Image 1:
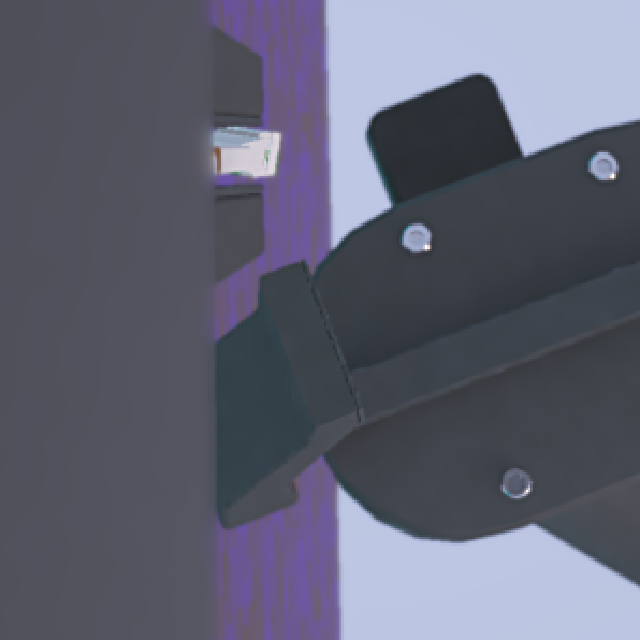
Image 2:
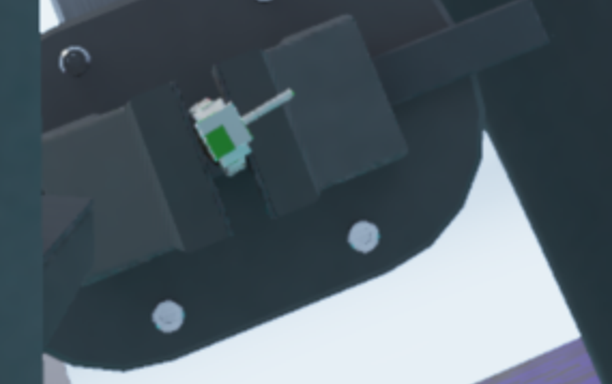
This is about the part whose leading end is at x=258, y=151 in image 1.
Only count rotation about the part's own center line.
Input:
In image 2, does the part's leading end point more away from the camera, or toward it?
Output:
toward
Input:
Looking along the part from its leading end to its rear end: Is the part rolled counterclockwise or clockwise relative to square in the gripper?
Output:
counterclockwise
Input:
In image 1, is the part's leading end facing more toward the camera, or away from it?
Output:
away
